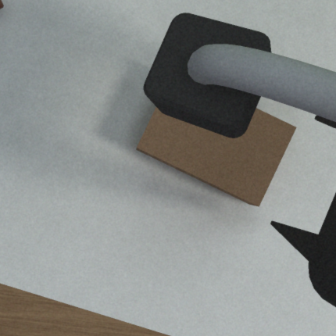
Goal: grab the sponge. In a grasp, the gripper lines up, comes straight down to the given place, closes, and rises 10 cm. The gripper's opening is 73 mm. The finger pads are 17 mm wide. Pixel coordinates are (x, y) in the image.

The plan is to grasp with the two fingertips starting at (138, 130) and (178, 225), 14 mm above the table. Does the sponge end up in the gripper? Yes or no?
No
